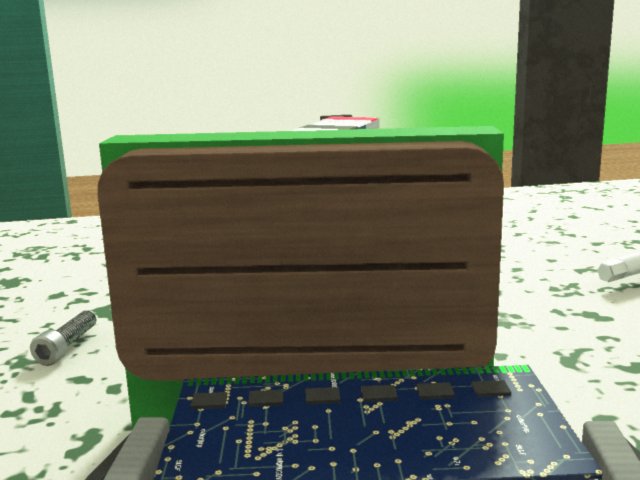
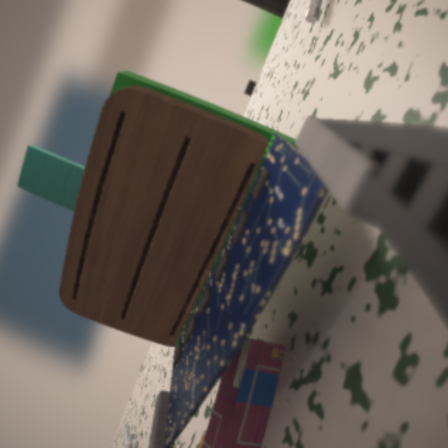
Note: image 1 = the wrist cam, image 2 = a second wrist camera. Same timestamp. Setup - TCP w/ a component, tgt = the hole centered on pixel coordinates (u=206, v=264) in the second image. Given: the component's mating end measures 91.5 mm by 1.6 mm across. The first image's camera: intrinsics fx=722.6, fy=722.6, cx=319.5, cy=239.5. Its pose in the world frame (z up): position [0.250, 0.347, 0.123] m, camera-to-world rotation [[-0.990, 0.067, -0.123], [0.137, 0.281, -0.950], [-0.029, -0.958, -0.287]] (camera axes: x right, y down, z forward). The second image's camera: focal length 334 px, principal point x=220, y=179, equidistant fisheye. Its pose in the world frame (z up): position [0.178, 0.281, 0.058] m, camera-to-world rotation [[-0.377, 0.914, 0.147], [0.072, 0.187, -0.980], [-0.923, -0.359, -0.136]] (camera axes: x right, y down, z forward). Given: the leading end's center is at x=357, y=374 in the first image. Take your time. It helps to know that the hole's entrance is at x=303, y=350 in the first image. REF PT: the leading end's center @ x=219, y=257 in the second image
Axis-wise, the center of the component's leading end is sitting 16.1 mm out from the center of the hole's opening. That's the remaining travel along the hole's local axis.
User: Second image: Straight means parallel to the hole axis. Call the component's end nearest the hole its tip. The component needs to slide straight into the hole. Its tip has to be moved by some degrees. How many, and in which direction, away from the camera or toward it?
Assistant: 3 degrees, toward the camera.
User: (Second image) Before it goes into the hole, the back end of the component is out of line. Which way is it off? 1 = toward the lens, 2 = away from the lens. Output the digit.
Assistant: 1
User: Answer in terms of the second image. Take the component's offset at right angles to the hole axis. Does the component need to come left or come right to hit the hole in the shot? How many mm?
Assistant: Left, 5 mm
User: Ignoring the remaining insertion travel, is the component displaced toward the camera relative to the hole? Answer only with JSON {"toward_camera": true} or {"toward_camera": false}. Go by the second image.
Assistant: {"toward_camera": true}
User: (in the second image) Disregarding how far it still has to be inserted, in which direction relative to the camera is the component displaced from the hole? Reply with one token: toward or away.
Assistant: toward
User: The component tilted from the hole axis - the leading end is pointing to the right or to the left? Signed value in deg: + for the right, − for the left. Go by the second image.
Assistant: -1
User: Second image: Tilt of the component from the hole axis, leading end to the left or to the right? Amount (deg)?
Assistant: left, 1 degree
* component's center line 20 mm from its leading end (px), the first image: x=364, y=413
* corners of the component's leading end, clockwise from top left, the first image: x=193, y=378, x=520, y=364, x=519, y=370, x=193, y=383
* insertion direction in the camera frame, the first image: [0.03, -0.29, 0.96]
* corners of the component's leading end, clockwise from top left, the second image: x=270, y=139, x=275, y=141, x=180, y=342, x=176, y=341
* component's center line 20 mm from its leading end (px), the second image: x=221, y=290
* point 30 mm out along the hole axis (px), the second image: x=203, y=315
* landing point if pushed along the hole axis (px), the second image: x=219, y=234
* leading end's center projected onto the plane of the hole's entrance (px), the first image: x=356, y=348
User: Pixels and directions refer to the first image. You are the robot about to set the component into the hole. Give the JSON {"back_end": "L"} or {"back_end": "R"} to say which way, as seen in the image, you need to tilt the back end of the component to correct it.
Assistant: {"back_end": "L"}
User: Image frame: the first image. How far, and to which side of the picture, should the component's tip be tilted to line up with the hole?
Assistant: 4° to the right
